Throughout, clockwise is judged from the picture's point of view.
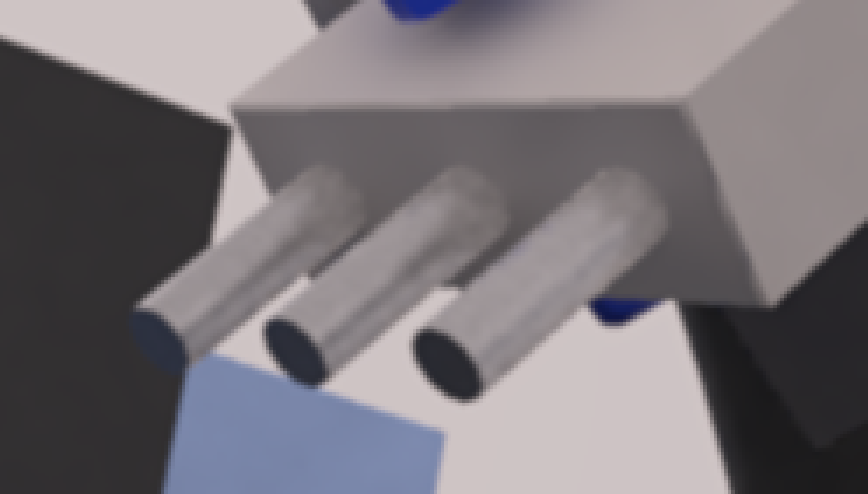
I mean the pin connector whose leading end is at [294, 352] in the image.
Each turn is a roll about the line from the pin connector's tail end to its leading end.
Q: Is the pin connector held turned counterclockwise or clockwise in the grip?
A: clockwise
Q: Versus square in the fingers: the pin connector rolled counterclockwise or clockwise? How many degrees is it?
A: clockwise, 16°
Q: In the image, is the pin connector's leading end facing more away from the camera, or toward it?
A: toward
